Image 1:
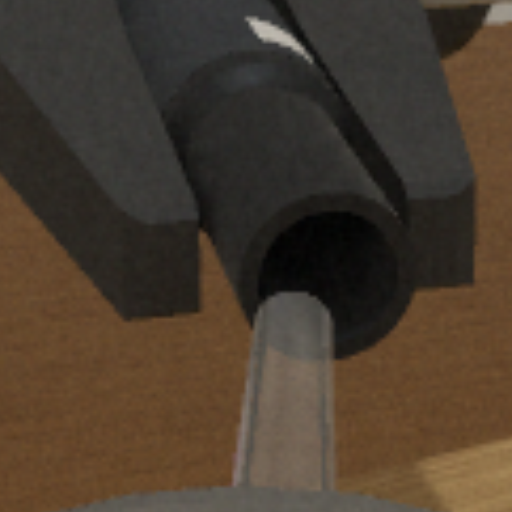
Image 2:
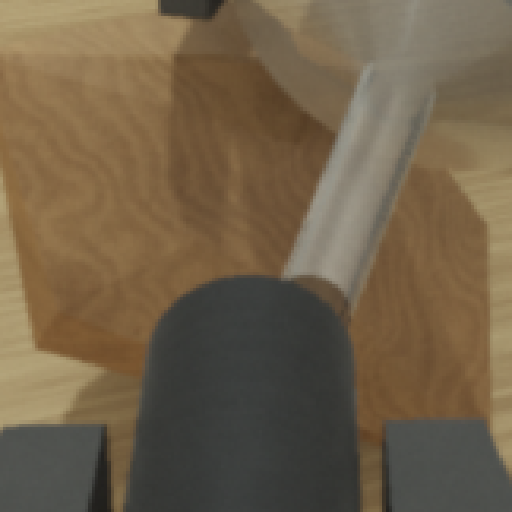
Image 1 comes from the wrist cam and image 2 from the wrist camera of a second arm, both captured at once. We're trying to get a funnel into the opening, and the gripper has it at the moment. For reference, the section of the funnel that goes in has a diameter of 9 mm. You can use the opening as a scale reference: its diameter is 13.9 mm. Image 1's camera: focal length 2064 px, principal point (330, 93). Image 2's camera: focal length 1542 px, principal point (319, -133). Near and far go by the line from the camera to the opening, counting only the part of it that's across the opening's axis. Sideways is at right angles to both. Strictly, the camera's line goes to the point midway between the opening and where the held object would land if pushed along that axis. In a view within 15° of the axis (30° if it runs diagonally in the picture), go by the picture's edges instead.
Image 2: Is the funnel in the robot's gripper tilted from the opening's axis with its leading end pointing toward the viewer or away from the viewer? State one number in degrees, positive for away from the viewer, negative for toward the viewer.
-1
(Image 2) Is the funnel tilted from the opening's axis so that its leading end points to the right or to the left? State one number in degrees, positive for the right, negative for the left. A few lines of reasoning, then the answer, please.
Leading end at (312, 309)
50 mm back along its center line: (405, 69)
If it were straight, that would be at (310, 56)
The difference has a component of 95.4 px to the right
At about 8.26 px/mm, that's 95.4 / 8.26 = 11.5 mm
Its rear end leans asin(11.5 / 50) = 13° that way, so its leading end points to the left
Answer: -13
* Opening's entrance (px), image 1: (328, 278)
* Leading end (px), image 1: (293, 326)
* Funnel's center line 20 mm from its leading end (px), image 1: (287, 433)
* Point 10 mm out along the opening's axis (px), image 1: (352, 320)
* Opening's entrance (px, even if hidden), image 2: (250, 363)
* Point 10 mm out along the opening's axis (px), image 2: (254, 292)
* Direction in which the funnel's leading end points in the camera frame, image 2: [-0.22, 0.32, -0.92]
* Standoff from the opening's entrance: 8.4 mm
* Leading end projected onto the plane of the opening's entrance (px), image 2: (312, 369)
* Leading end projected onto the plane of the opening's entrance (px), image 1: (274, 290)
